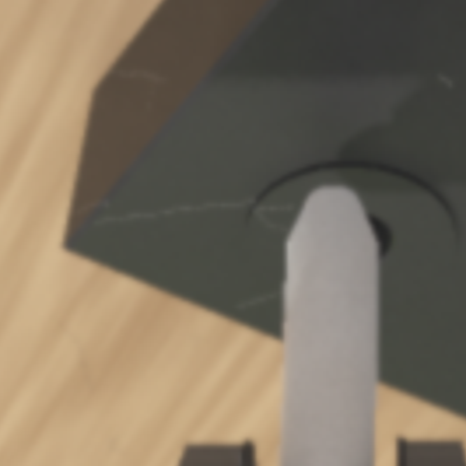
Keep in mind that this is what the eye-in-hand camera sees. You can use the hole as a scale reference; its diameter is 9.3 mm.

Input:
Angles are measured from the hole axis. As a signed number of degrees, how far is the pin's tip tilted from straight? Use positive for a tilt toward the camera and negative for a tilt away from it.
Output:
+11°
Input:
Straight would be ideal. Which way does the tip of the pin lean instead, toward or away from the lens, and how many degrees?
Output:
Toward the lens, 11°
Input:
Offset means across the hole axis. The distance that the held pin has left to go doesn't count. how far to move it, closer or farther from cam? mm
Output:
farther, 11.5 mm
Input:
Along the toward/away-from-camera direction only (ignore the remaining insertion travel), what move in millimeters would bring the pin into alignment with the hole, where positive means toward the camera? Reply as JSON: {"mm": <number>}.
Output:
{"mm": -11.5}
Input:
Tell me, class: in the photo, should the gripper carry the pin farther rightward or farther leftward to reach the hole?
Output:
It should carry it farther rightward.
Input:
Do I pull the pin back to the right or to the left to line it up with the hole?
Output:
right
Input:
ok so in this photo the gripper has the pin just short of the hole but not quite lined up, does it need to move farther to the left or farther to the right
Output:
farther to the right
